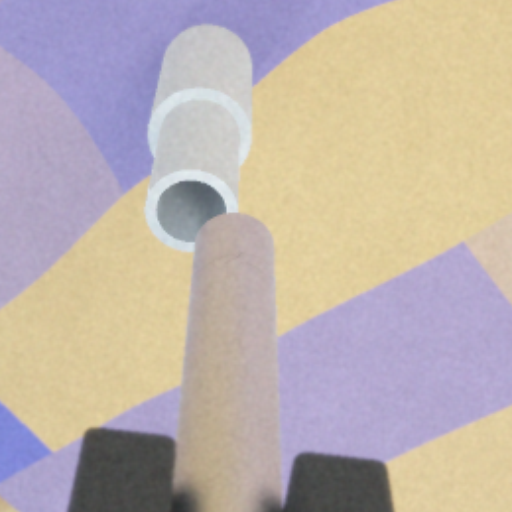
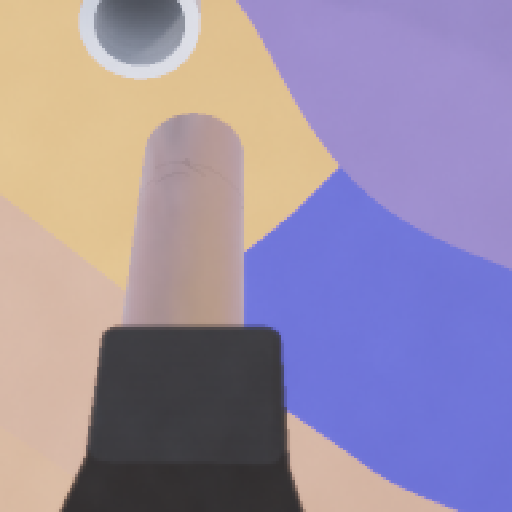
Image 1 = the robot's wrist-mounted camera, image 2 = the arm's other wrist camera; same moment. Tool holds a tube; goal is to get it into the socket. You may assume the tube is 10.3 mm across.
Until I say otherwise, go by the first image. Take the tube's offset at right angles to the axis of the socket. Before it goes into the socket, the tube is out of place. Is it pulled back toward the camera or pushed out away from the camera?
Pulled back
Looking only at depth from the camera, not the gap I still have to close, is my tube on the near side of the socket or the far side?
It's on the near side.
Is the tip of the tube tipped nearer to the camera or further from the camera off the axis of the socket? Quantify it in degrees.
0.9 deg nearer
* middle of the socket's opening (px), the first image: [191, 211]
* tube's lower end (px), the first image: [234, 247]
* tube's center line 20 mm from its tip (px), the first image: [231, 340]
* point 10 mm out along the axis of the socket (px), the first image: [187, 245]
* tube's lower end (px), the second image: [194, 156]
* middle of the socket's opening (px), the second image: [139, 24]
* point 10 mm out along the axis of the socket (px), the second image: [134, 62]
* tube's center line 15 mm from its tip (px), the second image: [188, 238]
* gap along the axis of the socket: 2.02 cm
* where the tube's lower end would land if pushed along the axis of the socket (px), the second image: [197, 69]
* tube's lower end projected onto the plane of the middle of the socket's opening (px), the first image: [236, 177]
